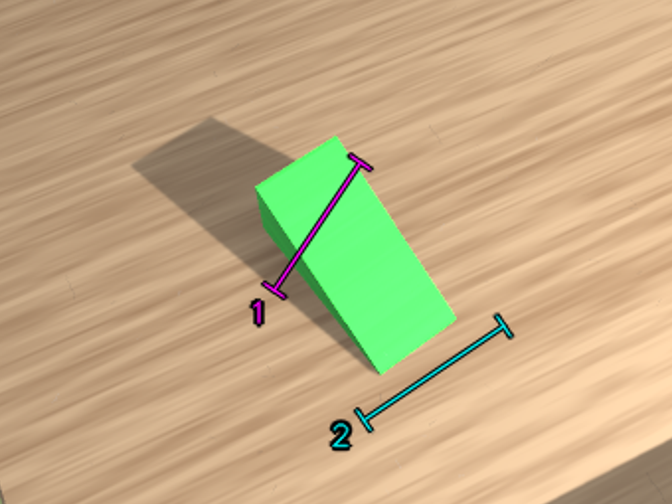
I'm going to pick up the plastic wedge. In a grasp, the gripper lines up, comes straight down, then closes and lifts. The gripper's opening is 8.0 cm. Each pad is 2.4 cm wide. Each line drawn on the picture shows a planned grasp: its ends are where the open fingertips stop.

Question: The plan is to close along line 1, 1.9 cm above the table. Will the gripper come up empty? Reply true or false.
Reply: false
